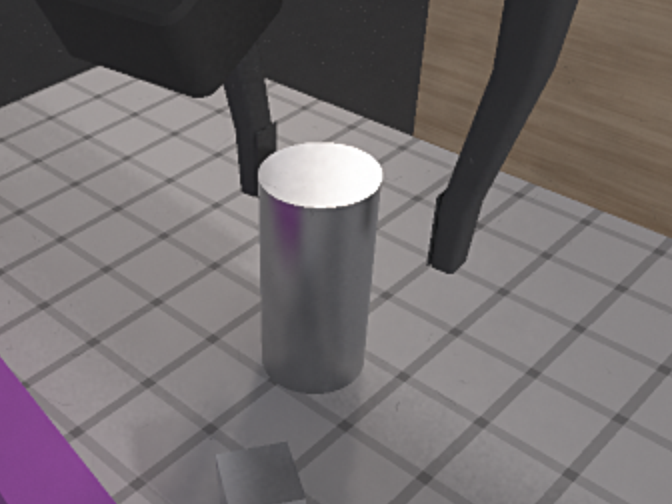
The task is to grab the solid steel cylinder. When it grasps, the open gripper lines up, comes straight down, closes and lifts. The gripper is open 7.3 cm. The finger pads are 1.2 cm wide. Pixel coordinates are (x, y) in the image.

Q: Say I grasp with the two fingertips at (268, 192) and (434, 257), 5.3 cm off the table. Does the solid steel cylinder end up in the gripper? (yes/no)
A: no
